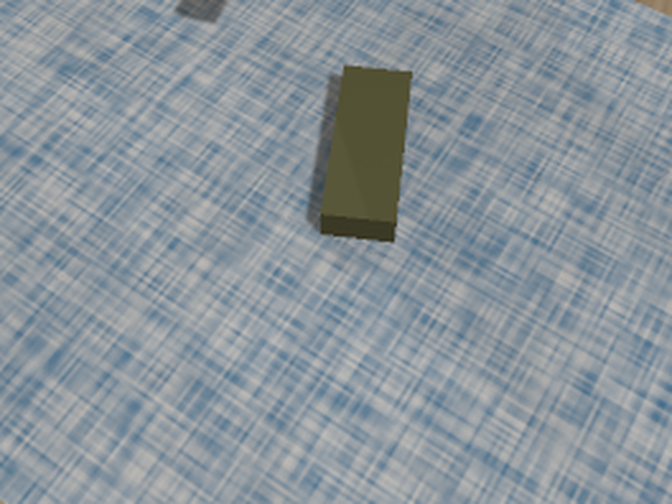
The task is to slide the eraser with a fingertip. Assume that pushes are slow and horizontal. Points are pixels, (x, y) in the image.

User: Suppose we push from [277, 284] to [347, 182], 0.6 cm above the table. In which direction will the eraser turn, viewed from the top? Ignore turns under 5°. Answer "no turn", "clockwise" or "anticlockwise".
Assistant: no turn
